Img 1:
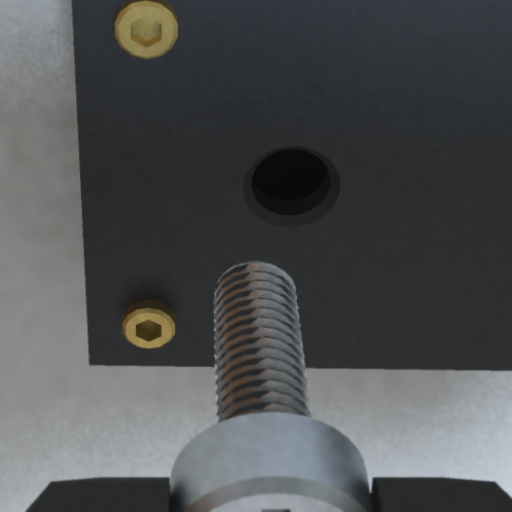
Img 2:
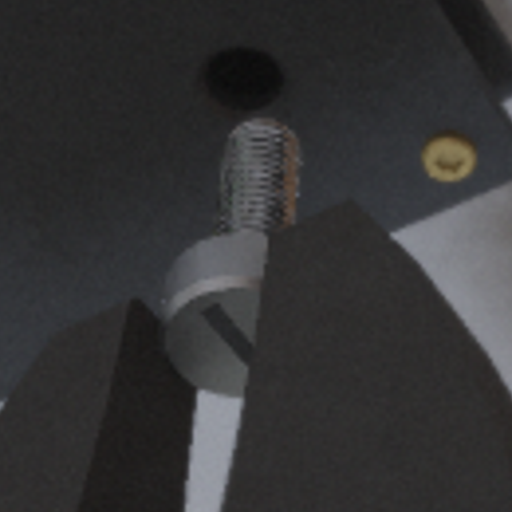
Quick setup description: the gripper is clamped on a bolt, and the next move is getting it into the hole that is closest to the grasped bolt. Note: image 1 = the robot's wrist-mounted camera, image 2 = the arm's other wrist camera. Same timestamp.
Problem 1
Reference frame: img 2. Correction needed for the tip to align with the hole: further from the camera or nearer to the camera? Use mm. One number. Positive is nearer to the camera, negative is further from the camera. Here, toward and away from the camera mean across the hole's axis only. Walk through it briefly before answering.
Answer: Img 2: tip at (263, 147), hole at (243, 84)
Img 1: tip at (254, 291), hole at (291, 187)
Let g be the gap along the axis, d the offset away from img 2's camera, and s the offset to the right in img 2
s ≈ 2.2 mm
In img 2 it looks 4.6 mm out along the axis: 0.58 g + 0.81 d - 0.01 s = 4.6
In img 1 it looks 7.0 mm out along the axis: 0.56 g - 0.55 d - 0.62 s = 7.0
Solving: g = 12.1 mm, d = -2.9 mm
So: -2.9
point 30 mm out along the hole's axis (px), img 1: (331, 479)
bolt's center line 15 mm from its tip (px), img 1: (266, 451)
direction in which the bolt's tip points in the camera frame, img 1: [0.00, -0.52, 0.85]
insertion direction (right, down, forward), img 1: [0.00, -0.52, 0.85]
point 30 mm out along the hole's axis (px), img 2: (209, 327)
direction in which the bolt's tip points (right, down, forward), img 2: [-0.03, -0.57, 0.82]
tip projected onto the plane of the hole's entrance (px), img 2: (274, 60)
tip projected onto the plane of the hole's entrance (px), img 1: (247, 196)
